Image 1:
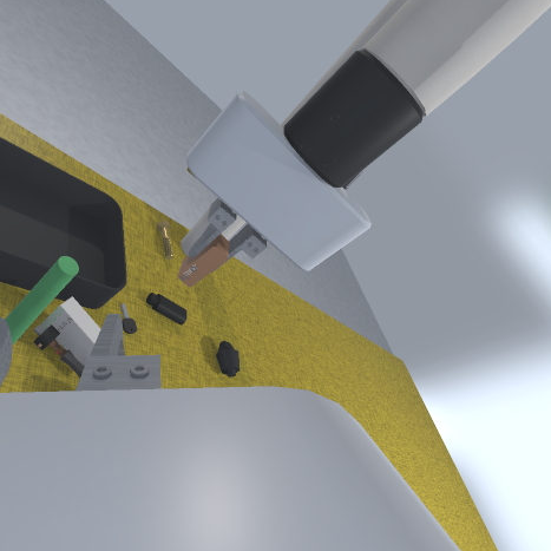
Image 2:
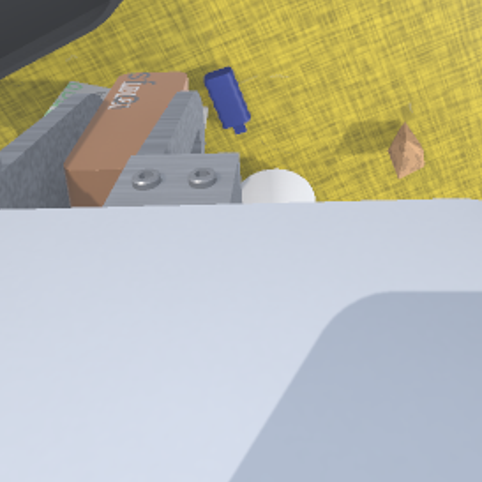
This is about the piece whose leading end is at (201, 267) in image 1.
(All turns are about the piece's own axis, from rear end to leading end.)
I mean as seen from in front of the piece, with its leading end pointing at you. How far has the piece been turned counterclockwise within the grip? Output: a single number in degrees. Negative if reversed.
-4

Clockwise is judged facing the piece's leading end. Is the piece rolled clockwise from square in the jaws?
yes
